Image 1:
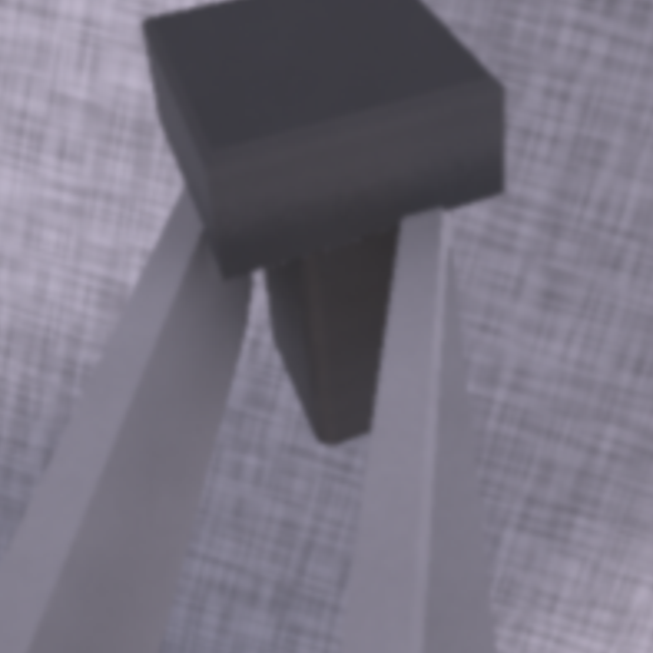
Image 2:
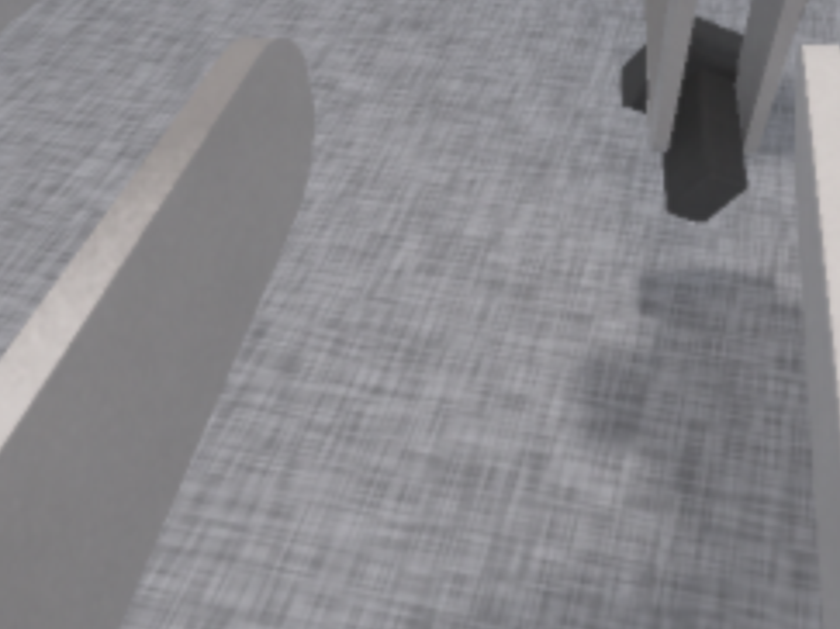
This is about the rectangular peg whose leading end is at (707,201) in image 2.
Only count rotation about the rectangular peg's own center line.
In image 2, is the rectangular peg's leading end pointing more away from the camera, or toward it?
Toward
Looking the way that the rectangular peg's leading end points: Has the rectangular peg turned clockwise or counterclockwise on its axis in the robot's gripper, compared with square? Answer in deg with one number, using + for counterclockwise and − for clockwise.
27.4
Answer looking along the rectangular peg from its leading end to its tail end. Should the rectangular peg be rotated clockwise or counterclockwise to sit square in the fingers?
Counterclockwise
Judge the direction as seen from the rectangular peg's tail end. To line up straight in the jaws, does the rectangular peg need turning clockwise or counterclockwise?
Clockwise
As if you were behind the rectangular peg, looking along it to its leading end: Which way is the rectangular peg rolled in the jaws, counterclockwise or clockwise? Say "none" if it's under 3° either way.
Counterclockwise
